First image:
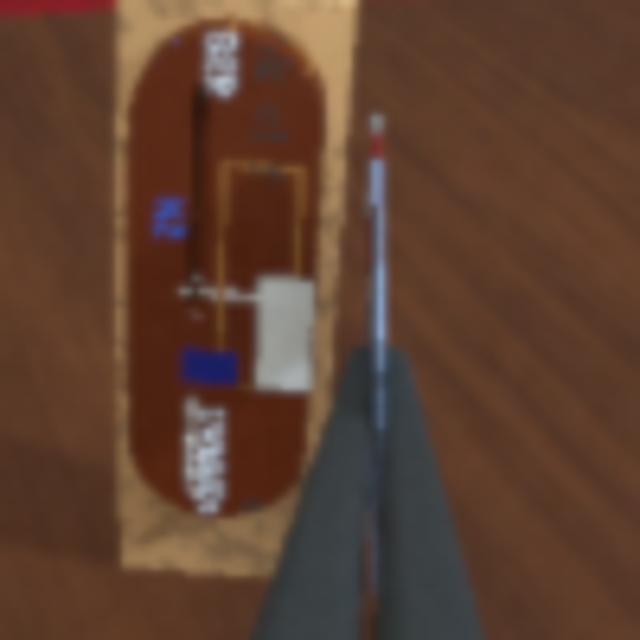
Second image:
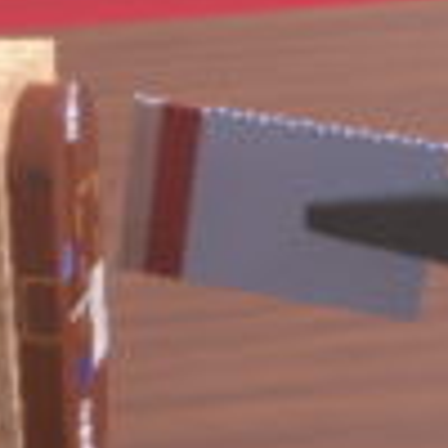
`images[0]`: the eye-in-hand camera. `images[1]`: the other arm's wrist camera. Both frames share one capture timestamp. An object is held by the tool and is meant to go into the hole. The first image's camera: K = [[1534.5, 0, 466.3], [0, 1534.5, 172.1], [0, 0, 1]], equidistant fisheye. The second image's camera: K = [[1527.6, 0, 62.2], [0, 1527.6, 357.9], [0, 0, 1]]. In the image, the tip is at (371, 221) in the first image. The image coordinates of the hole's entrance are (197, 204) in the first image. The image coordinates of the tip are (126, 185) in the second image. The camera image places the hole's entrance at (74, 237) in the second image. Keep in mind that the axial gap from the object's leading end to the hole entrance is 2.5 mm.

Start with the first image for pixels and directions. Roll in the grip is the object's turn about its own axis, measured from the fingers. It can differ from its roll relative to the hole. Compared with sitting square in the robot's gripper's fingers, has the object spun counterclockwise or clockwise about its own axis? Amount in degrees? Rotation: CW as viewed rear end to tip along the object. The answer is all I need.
0°
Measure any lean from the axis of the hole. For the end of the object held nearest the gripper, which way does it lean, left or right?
right
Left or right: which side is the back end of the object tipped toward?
Right
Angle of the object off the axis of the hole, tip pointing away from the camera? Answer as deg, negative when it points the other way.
-8
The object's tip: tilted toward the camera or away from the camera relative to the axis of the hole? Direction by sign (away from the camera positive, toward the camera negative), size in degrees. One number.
-8
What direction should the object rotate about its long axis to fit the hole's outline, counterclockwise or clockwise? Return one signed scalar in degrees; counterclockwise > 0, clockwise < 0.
-2
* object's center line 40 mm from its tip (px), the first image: (376, 451)
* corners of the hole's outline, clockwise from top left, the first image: (193, 87), (208, 88), (201, 313), (187, 312)
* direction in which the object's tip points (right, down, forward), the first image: [-0.06, -0.51, 0.86]
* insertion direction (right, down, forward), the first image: [-0.03, -0.38, 0.92]
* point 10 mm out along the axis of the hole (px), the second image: (144, 241)
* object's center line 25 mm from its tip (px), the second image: (292, 213)
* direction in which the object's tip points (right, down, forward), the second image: [-0.97, -0.18, 0.17]
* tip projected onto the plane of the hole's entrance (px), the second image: (110, 184)
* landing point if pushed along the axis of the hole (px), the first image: (372, 212)
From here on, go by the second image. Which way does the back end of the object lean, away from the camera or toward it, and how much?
Away from the camera, 5 degrees.
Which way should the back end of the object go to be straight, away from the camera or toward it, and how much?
Toward the camera, 5 degrees.
